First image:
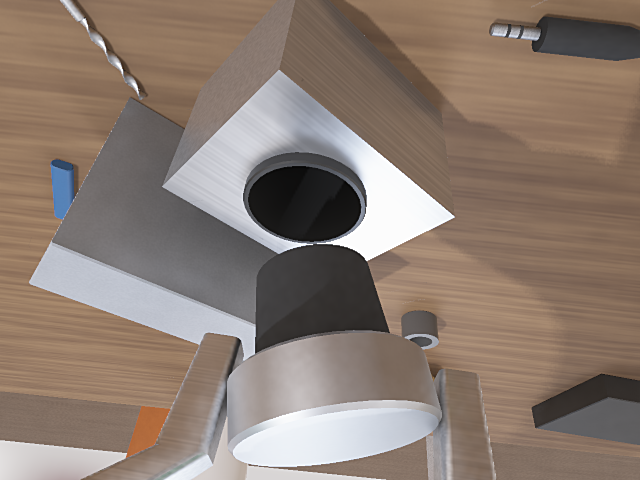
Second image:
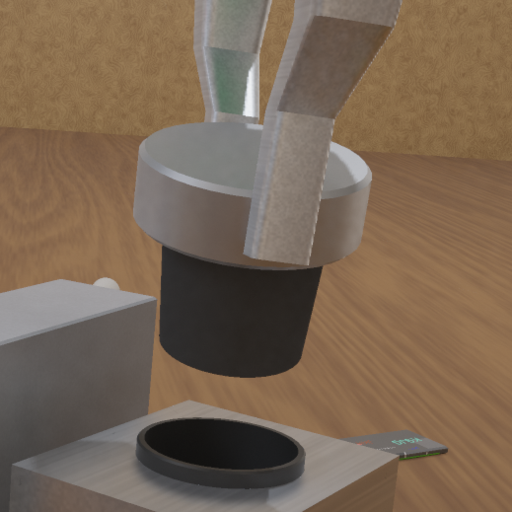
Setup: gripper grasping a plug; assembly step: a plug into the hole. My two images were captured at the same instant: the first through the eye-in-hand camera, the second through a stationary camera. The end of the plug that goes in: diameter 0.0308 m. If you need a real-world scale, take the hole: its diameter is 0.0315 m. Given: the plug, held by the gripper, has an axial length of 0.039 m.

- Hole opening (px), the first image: x=304, y=207
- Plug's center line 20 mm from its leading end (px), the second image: x=242, y=250
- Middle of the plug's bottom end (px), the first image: x=313, y=277

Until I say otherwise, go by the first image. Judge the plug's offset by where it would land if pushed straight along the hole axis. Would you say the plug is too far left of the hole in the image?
No

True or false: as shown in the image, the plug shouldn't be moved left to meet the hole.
False
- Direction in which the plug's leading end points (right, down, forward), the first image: [-0.13, -0.80, 0.59]

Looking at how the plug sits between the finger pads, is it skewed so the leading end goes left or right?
Left
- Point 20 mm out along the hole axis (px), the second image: x=229, y=348
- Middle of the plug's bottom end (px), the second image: x=230, y=343
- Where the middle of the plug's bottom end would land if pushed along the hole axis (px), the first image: x=320, y=211
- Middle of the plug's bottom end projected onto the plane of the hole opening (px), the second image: x=220, y=449
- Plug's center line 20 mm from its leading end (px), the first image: x=324, y=352

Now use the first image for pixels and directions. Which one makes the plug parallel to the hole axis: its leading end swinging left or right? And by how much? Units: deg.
Right, 12°

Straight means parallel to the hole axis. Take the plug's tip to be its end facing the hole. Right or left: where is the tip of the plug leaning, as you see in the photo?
left
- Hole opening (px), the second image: x=221, y=442
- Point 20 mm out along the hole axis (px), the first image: x=296, y=267

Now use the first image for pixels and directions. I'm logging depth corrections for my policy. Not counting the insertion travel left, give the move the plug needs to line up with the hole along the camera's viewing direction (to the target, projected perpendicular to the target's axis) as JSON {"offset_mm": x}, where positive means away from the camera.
{"offset_mm": -0.7}

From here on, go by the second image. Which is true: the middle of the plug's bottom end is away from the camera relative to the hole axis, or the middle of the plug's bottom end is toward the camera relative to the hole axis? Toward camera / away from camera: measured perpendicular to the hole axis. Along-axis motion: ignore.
Toward

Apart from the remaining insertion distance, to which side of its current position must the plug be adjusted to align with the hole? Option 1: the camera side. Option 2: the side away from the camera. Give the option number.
2
